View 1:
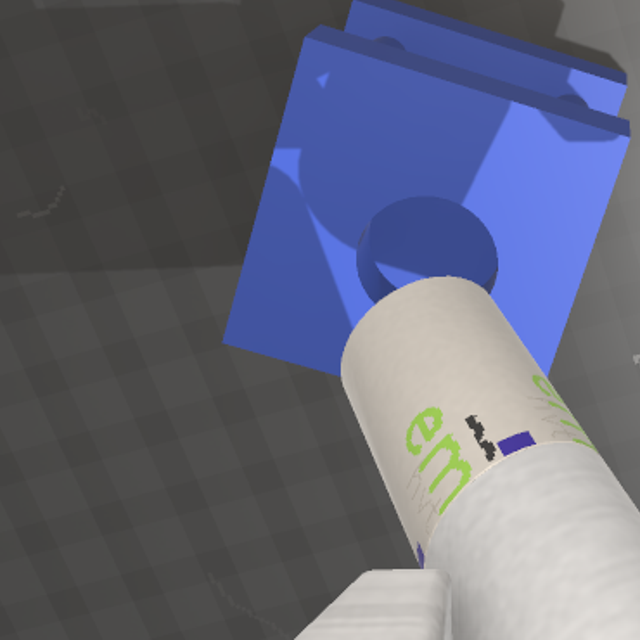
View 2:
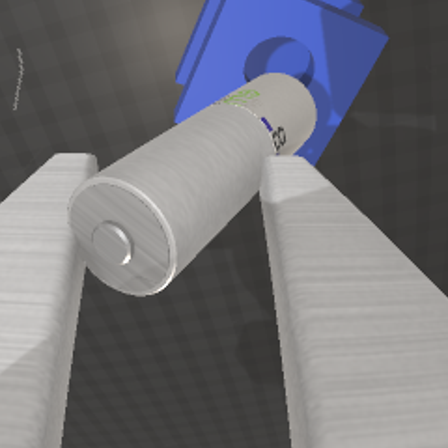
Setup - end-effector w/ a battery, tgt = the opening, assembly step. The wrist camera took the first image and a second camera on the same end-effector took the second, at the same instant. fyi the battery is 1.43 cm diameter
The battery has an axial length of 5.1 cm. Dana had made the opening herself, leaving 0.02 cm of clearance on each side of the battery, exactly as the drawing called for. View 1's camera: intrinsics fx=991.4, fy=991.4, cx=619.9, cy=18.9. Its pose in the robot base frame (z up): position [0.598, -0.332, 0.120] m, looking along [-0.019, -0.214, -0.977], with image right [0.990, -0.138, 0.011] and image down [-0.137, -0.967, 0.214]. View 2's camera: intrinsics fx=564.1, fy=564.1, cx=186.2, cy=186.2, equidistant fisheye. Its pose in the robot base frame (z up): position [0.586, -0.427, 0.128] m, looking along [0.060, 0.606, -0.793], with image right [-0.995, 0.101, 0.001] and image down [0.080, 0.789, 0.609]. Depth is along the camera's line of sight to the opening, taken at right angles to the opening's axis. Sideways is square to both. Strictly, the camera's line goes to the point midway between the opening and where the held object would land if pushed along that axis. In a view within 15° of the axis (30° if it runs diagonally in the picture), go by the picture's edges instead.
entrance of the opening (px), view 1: (427, 262)
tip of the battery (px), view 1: (421, 345)
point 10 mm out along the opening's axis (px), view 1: (408, 310)
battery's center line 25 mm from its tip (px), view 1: (545, 569)
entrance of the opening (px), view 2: (279, 69)
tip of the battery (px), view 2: (278, 111)
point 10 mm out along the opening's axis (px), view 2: (287, 92)
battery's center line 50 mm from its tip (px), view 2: (116, 240)
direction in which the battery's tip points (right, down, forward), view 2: [0.48, -0.38, 0.79]
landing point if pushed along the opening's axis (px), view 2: (267, 70)
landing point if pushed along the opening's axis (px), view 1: (451, 259)

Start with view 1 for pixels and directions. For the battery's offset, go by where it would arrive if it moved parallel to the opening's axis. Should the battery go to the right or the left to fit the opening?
It should go to the left.

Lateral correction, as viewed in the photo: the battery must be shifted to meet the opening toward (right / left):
Left

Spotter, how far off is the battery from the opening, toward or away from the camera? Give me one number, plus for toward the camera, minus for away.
+1.2 mm

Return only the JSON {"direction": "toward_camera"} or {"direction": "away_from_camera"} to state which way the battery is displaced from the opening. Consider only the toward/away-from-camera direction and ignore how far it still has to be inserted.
{"direction": "toward_camera"}

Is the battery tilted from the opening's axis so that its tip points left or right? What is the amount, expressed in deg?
left, 30.7 degrees

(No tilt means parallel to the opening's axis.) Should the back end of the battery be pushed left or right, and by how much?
Left, 30.7°

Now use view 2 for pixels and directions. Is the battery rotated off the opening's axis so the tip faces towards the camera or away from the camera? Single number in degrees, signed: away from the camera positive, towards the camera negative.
21.0

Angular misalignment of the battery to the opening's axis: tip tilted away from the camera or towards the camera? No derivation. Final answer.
away
